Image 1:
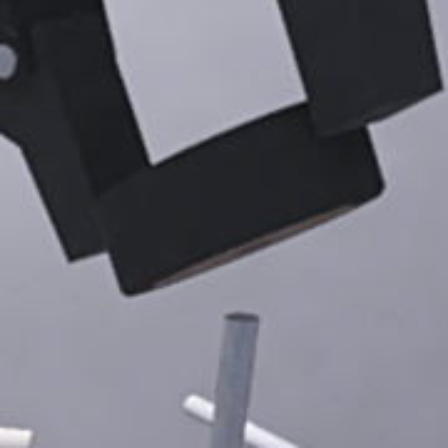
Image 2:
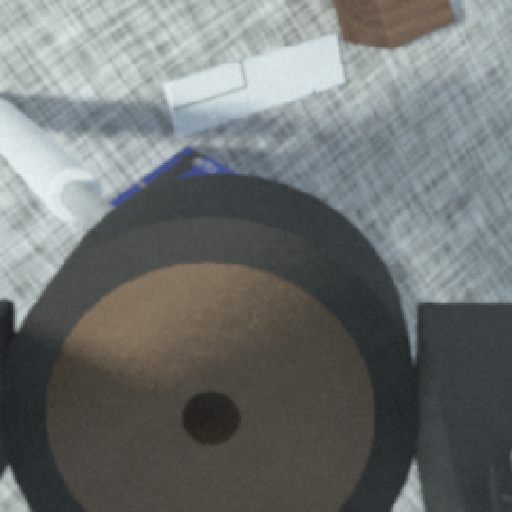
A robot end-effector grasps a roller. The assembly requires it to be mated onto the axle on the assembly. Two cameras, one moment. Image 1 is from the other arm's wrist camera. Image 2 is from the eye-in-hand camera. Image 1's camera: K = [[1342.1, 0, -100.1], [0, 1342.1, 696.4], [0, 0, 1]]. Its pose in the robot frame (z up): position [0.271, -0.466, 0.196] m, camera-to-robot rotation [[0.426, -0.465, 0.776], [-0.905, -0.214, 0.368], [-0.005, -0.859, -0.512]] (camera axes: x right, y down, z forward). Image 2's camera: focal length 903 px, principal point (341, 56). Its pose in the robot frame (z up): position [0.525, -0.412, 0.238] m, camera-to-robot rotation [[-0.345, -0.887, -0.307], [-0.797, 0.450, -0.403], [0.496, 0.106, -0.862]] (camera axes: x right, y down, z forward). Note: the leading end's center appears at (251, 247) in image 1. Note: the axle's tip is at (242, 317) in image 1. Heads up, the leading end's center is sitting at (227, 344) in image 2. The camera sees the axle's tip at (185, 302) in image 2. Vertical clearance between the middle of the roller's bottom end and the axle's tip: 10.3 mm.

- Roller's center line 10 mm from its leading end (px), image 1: (229, 179)
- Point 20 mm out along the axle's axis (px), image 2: (258, 373)
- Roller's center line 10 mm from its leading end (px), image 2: (216, 395)
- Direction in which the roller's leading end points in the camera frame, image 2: [-0.02, -0.16, 0.99]
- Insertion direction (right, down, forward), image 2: [-0.50, -0.11, 0.86]
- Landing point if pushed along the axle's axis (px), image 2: (193, 311)
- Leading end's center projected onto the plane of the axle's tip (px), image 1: (242, 320)
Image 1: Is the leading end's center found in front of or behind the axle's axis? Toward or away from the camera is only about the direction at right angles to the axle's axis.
In front
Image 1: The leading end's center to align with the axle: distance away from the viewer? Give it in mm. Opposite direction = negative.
+1.4
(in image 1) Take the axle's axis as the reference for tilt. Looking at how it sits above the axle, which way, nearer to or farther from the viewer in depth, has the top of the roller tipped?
Away from the viewer
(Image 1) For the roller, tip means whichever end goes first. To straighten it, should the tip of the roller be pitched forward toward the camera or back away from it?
The tip should be pitched back away from the camera.
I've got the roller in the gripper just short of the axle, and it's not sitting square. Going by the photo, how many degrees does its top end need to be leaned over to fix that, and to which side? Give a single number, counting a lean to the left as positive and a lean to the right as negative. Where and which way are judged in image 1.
-25°
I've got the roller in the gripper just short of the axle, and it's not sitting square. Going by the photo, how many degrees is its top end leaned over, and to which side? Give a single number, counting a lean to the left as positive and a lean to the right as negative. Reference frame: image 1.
25°
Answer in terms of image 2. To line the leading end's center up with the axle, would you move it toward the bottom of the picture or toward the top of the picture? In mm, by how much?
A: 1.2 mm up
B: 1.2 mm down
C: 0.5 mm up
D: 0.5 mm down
A
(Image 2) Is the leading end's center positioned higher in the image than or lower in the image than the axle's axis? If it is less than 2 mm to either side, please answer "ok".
ok
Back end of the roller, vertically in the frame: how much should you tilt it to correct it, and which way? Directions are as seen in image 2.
2°, up
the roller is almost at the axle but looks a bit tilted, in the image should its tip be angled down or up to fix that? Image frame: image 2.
its tip should be angled down.
